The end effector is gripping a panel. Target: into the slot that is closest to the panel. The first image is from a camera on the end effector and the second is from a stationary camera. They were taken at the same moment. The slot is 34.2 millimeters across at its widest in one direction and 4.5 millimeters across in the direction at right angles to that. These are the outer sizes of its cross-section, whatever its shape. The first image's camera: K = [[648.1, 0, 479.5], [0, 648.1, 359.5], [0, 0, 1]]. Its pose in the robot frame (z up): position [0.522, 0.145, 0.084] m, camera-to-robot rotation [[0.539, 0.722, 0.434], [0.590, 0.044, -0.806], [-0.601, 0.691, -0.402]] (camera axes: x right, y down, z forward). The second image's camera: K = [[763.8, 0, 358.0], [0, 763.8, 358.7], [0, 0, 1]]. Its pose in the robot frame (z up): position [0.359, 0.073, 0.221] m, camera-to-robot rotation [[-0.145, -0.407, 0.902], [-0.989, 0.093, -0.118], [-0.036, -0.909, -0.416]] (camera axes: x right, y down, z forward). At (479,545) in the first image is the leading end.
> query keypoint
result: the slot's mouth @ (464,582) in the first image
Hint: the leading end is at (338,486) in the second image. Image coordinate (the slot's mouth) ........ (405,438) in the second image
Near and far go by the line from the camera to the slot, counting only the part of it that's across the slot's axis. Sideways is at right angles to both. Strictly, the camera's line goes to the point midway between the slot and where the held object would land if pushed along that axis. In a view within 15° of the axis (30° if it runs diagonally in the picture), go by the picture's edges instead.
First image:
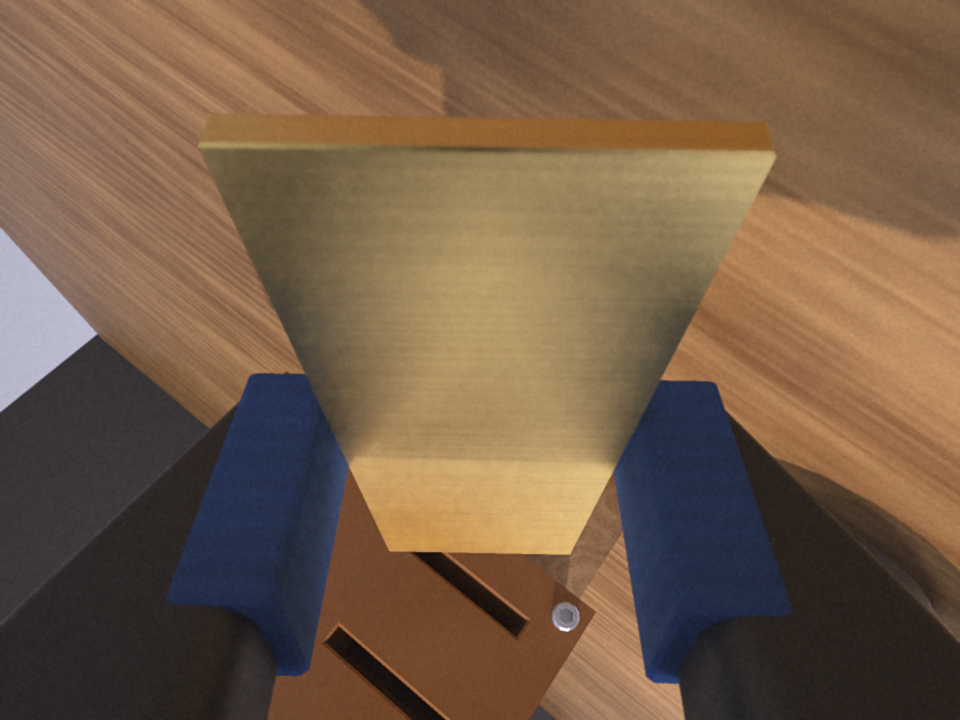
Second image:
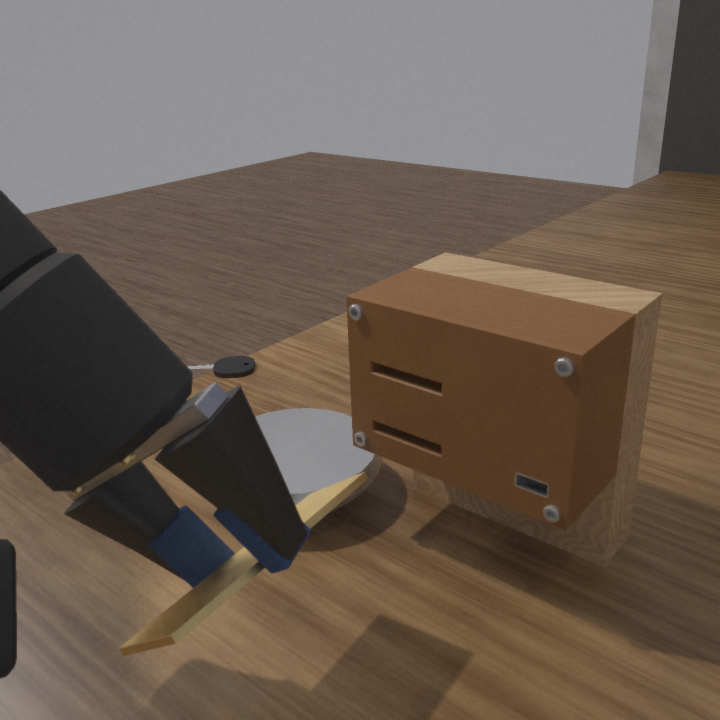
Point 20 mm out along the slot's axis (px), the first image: (469,568)
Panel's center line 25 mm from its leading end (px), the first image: (480,502)
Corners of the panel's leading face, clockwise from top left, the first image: (390,535), (568,539), (569,554), (389,551)
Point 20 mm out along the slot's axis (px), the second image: (375,459)
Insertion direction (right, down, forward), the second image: [0.64, -0.34, 0.69]
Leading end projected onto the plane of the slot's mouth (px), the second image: (405,439)
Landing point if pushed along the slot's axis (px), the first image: (466,579)
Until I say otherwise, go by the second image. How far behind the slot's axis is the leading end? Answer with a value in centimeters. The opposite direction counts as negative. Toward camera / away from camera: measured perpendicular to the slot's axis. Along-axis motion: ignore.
0.05
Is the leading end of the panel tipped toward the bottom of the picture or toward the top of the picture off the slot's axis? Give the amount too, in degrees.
4 deg up
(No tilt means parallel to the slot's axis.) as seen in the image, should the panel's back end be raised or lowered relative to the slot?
it should be raised.
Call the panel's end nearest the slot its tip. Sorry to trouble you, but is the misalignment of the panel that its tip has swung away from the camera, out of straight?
Yes
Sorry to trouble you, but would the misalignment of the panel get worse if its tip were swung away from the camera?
Yes
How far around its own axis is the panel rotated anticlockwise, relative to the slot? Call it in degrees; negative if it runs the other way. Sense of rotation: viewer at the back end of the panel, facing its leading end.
36
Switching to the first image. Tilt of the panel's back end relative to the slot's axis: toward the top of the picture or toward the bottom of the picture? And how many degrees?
3 deg up
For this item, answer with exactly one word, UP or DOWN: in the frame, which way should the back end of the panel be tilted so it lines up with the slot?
DOWN
